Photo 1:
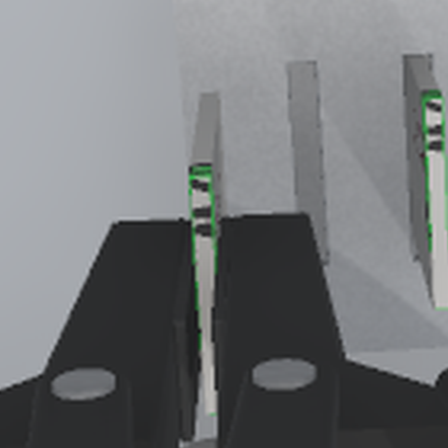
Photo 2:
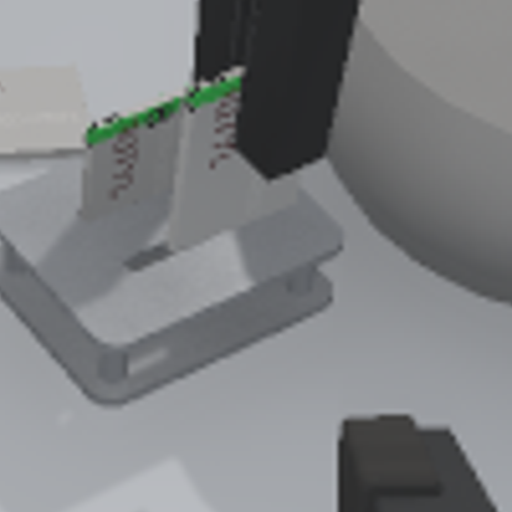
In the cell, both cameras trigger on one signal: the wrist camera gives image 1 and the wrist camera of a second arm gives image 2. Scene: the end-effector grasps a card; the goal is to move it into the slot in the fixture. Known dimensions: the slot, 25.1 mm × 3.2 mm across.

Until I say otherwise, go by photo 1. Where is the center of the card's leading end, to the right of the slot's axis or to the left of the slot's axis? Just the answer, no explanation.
Left

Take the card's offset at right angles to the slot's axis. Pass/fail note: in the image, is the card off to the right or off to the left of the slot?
Off to the left

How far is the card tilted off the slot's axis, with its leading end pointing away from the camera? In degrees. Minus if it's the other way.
-1
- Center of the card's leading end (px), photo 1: (216, 195)
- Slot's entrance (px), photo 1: (308, 166)
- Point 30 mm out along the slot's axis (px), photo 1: (315, 245)
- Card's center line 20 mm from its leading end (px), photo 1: (211, 255)
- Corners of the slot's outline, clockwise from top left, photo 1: (288, 64), (315, 62), (328, 265), (301, 267)
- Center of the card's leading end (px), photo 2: (231, 225)
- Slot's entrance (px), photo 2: (189, 239)
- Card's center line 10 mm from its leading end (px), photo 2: (239, 177)
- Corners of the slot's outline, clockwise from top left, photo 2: (121, 260), (243, 207), (254, 218), (132, 271)
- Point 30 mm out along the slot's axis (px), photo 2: (207, 98)
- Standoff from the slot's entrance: 12.1 mm
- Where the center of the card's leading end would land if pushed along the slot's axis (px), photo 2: (223, 279)
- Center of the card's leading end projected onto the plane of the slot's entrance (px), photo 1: (219, 166)
